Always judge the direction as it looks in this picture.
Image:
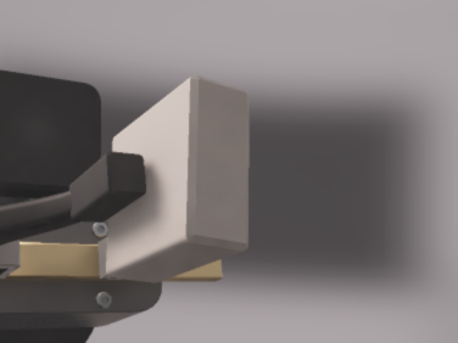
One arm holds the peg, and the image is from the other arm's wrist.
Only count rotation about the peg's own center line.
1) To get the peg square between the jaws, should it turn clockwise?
no
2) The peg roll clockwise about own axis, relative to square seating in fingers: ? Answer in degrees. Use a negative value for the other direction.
6
